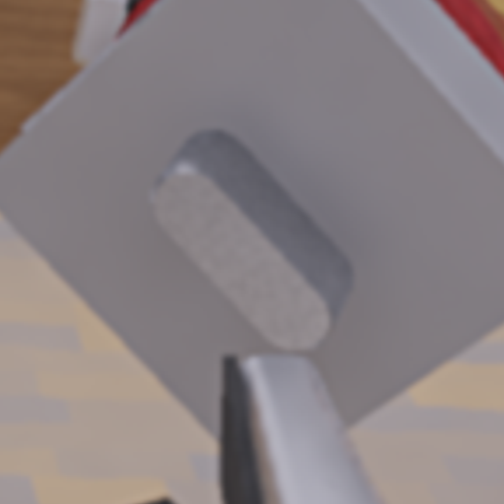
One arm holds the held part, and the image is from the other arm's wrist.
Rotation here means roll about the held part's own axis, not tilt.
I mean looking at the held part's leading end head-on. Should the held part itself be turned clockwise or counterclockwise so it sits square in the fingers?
Counterclockwise
